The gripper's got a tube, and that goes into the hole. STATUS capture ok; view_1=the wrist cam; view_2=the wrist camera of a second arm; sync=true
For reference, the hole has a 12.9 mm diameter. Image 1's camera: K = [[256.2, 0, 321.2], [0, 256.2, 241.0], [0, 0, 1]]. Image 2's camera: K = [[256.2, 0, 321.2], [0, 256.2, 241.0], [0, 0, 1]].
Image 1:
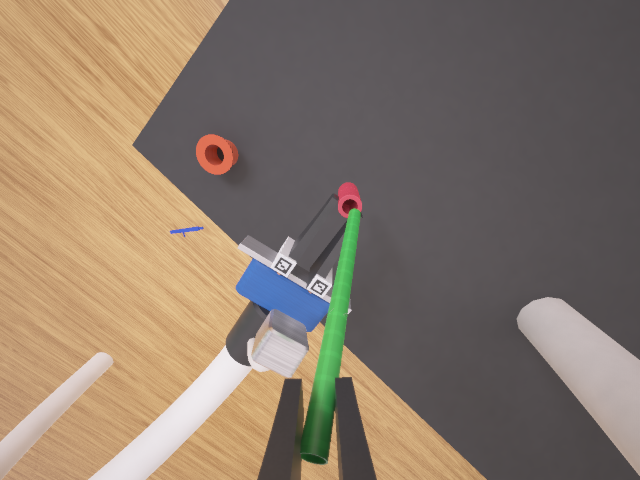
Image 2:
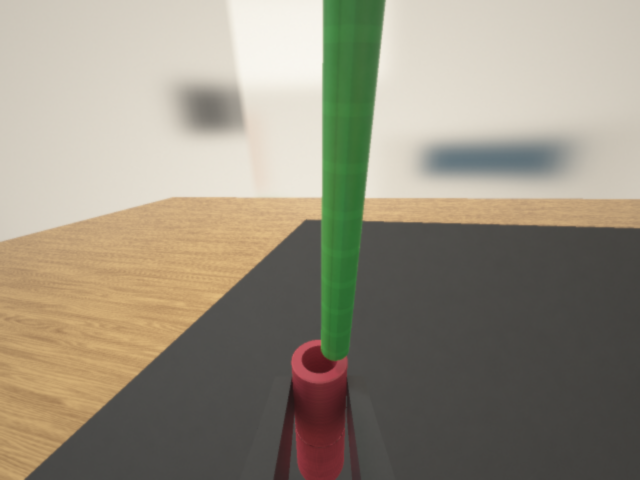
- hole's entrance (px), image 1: [349, 206]
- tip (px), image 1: [354, 213]
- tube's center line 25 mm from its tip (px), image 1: [351, 230]
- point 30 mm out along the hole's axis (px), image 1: [351, 218]
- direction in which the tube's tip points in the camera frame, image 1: [0.19, -0.57, 0.80]
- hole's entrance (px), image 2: [319, 358]
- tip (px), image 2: [335, 347]
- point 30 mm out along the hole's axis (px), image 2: [318, 284]
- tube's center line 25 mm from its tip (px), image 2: [337, 296]
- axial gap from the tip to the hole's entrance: 6 mm
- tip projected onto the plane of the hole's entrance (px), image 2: [334, 361]
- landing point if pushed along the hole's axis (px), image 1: [354, 211]
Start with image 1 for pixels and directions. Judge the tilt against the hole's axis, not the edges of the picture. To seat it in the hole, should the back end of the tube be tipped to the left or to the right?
right
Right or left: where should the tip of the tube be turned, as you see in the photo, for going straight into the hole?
left
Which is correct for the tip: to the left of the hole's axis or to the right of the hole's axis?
right
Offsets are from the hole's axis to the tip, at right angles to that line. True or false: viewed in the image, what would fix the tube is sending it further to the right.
False
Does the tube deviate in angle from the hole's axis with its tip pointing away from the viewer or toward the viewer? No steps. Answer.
toward
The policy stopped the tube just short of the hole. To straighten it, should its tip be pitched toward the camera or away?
Its tip should be pitched away from the camera.
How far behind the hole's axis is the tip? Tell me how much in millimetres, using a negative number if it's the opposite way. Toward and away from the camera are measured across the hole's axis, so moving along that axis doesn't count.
5
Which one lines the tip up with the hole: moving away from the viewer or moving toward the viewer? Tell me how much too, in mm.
5 mm toward
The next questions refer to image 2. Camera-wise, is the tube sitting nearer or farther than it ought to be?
nearer
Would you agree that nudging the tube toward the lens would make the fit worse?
Yes
